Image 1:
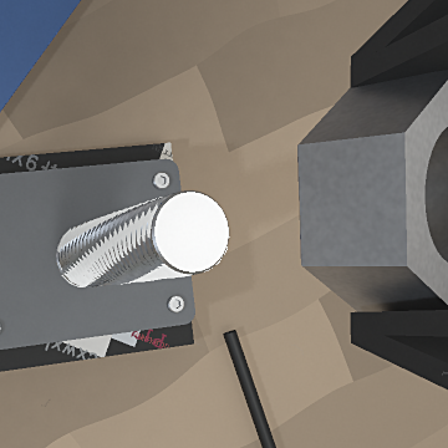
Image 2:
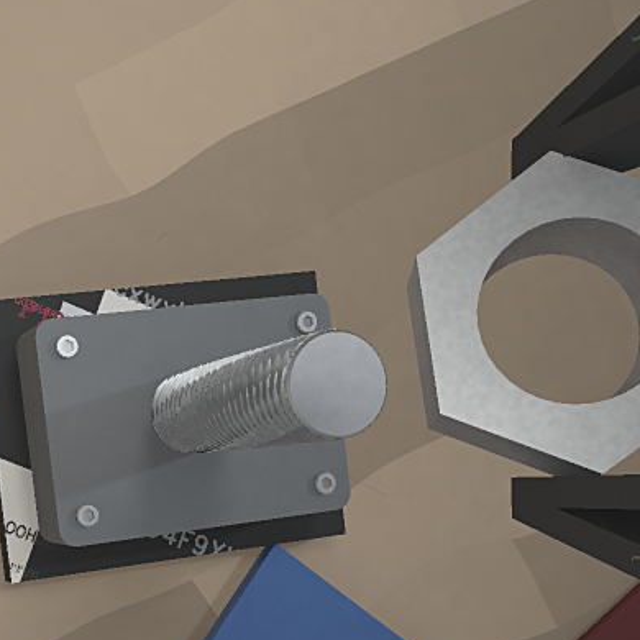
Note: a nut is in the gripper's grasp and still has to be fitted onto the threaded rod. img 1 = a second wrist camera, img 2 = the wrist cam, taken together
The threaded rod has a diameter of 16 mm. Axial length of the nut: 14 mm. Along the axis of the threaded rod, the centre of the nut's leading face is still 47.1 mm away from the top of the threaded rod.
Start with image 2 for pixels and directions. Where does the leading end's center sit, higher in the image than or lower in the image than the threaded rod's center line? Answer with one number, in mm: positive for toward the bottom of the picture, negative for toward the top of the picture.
-1
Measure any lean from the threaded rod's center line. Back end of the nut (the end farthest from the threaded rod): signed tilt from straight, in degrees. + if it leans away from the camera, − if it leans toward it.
-25°
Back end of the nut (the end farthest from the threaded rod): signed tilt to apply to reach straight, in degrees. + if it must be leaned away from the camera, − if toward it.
25°
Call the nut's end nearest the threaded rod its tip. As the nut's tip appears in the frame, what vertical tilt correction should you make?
Tip tilted up
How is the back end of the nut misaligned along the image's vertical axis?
Tilted up
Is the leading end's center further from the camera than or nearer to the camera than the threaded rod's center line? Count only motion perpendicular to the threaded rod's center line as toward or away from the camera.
Nearer
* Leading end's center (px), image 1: [352, 200]
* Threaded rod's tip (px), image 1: [192, 232]
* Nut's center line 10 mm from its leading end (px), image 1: [428, 196]
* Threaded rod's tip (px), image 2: [338, 383]
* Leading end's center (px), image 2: [548, 337]
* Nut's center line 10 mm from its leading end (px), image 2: [568, 318]
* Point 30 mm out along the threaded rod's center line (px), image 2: [460, 360]
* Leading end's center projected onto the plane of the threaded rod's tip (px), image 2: [333, 380]
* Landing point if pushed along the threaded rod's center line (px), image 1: [196, 234]
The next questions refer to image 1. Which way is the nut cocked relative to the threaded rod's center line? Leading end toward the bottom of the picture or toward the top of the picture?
Up
